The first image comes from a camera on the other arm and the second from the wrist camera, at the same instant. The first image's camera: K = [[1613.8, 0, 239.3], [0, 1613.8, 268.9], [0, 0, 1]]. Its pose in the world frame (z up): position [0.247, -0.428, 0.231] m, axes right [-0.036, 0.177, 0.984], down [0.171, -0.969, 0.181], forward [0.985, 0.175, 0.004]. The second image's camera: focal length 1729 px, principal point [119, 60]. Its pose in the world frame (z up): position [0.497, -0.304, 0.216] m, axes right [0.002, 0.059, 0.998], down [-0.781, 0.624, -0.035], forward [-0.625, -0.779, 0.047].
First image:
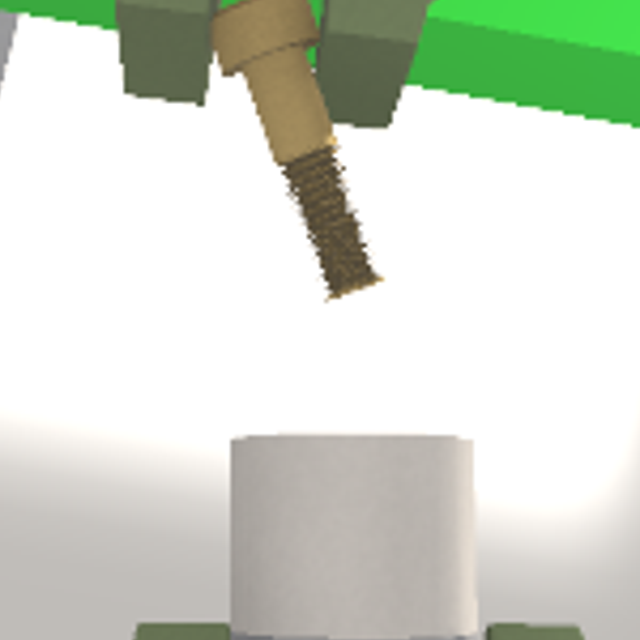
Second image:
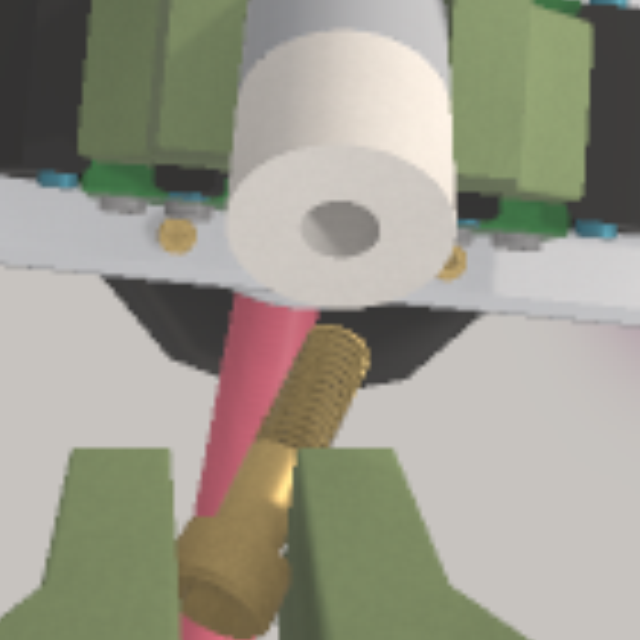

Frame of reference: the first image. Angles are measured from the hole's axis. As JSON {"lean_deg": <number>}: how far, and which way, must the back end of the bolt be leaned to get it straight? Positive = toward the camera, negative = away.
{"lean_deg": -9}

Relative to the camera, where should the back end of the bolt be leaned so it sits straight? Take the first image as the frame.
Away from the camera

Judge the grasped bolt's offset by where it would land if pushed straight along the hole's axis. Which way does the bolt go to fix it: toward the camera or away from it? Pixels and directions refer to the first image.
Away from the camera, 1.3 mm.

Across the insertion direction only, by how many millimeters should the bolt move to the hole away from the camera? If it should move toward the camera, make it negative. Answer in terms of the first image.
+1.3 mm

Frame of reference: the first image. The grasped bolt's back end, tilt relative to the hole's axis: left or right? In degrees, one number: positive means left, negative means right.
19

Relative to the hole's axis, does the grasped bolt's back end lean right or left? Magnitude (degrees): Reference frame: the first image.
19° left

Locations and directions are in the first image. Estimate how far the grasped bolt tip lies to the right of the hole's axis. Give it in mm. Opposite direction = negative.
0.4

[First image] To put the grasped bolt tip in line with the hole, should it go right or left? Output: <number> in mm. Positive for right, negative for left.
-0.4
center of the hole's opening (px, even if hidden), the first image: [351, 439]
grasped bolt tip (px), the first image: [355, 291]
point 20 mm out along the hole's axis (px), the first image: [349, 212]
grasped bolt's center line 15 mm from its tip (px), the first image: [297, 128]
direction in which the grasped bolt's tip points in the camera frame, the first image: [0.33, 0.94, -0.02]
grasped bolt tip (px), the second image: [339, 345]
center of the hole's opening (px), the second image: [340, 229]
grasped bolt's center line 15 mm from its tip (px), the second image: [270, 486]
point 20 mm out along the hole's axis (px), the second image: [335, 401]
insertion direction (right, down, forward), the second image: [0.12, -0.63, 0.77]
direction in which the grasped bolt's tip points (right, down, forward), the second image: [0.45, -0.66, 0.61]
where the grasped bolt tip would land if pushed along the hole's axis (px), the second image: [342, 240]
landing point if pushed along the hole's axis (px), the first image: [356, 439]
